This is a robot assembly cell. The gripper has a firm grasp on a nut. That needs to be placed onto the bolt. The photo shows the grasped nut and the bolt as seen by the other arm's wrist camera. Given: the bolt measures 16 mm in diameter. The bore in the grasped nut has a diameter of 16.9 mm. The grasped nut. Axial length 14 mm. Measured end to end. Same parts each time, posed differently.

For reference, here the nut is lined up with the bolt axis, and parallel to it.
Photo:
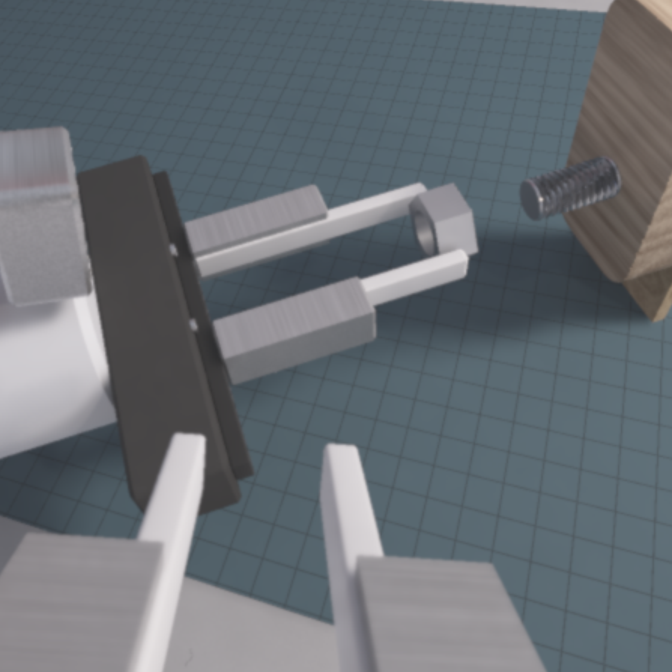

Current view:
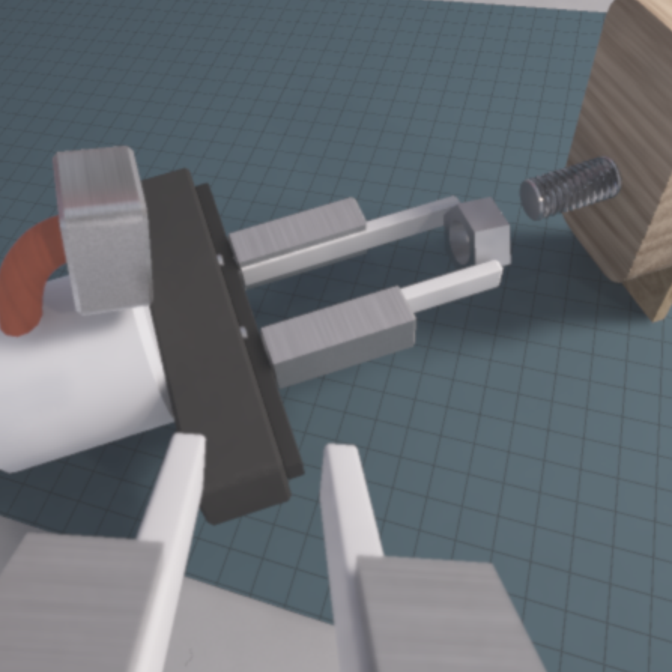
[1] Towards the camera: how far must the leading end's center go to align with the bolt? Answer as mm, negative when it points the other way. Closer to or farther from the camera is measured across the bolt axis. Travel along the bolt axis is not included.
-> +11.7
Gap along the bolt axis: 12.0 mm

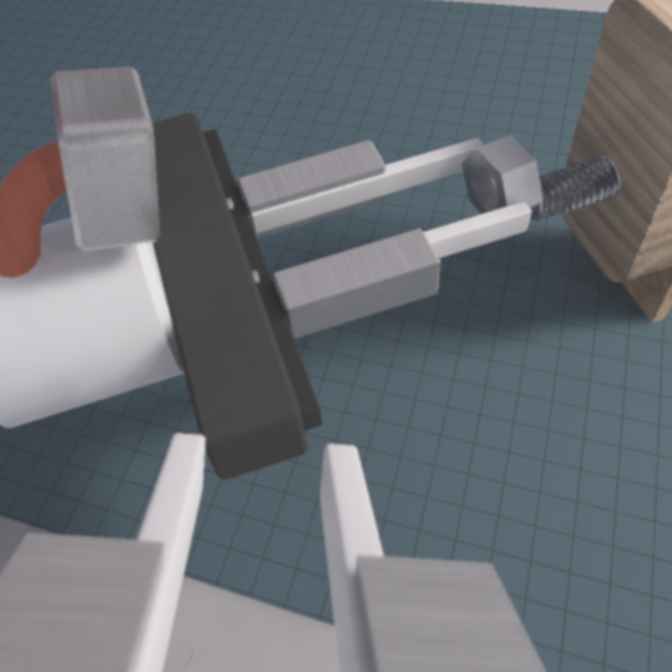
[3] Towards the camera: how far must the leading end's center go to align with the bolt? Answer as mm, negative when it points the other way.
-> -4.3
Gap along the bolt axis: 3.5 mm

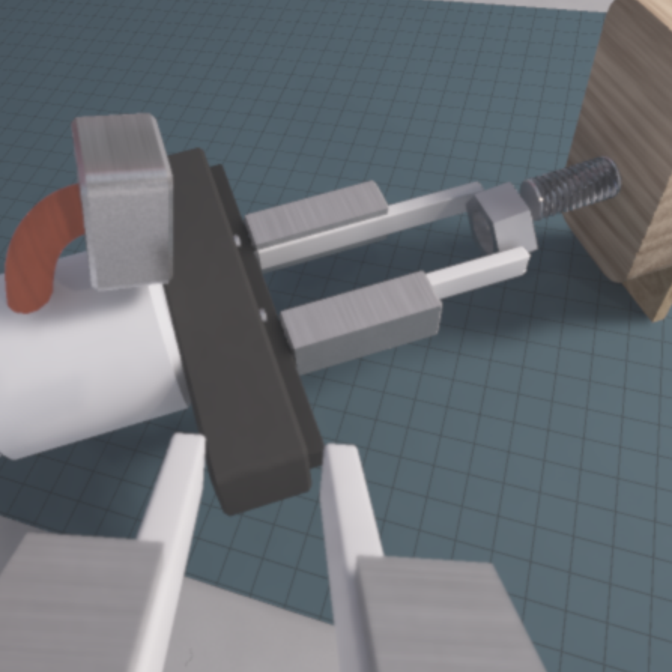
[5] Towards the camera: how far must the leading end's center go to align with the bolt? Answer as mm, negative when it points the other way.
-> +2.3
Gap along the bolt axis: 5.1 mm

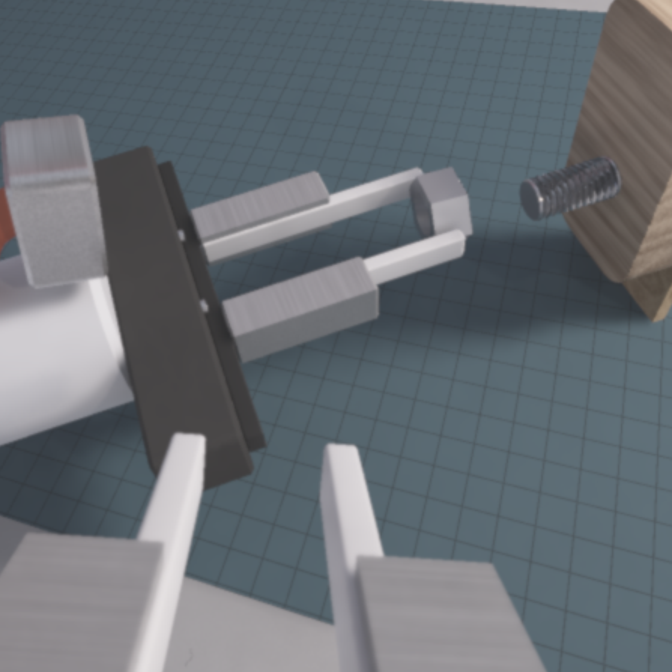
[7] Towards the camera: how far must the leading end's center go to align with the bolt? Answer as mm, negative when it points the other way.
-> +9.9
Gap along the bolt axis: 22.4 mm

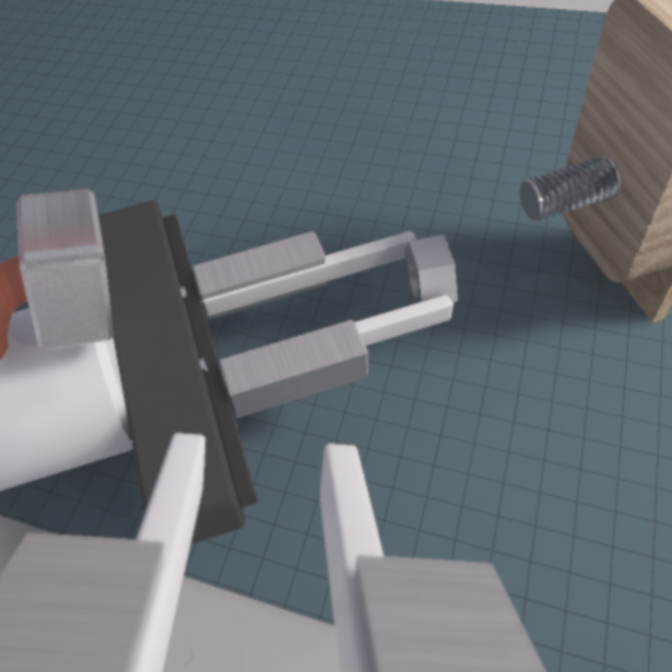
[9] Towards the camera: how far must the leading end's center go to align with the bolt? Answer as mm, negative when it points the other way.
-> +23.2
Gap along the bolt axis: 29.1 mm

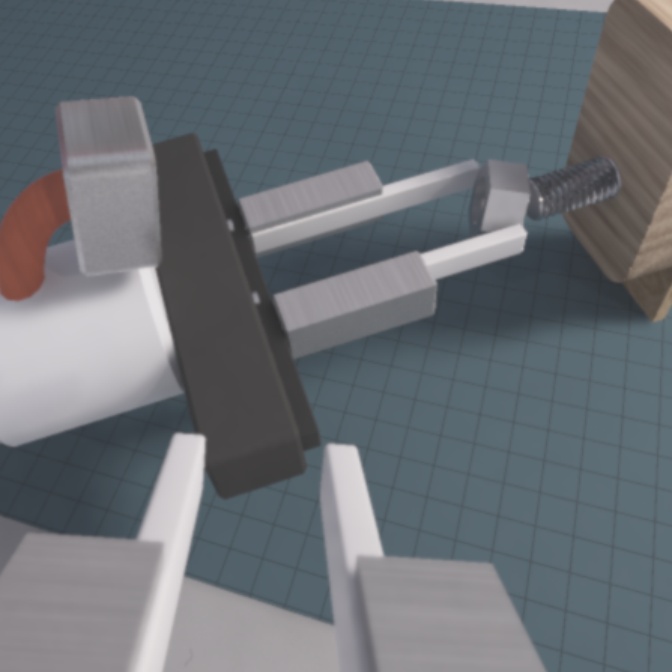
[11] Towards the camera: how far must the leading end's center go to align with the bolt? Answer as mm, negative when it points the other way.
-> -1.6
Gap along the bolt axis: 5.8 mm

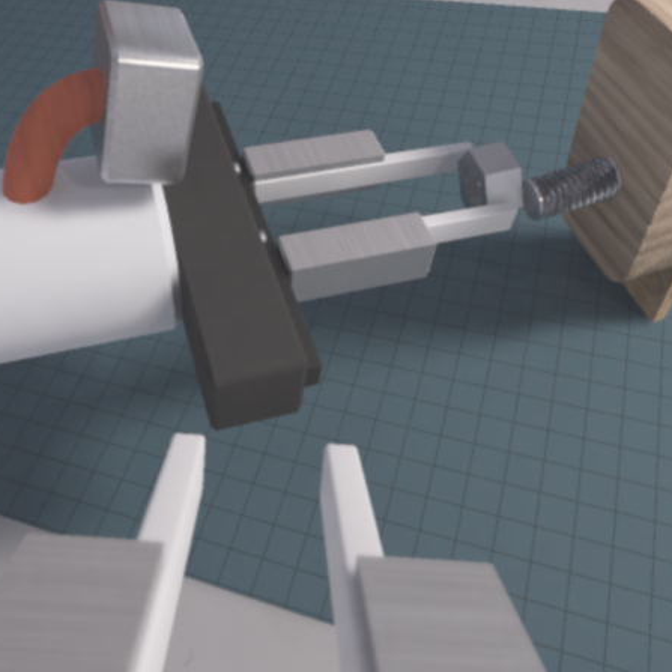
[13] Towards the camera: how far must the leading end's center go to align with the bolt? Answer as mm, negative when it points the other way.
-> +11.6
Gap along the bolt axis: 0.9 mm
